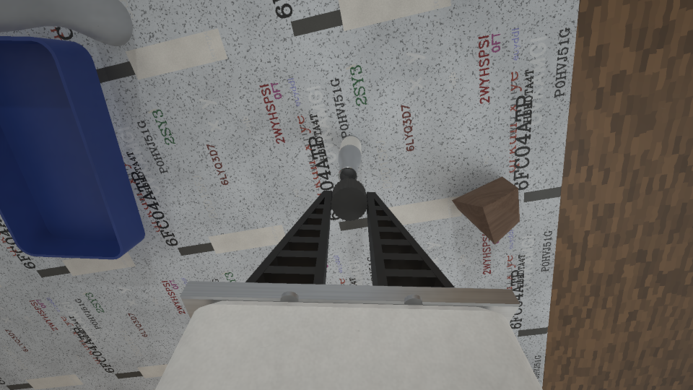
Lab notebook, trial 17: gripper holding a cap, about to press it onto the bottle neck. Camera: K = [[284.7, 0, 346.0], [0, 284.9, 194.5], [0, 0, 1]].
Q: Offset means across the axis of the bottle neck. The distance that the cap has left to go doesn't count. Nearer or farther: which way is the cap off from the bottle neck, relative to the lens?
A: Farther

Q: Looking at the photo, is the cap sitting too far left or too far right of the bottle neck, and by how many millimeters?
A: Too far right, 1.5 mm

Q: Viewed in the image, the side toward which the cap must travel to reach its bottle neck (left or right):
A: Left
